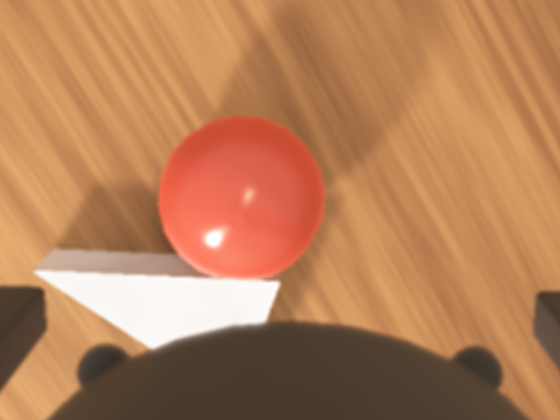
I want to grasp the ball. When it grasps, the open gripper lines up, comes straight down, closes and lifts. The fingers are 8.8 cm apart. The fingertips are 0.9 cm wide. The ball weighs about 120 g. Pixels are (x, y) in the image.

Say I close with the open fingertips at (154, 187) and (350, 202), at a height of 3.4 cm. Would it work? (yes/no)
yes
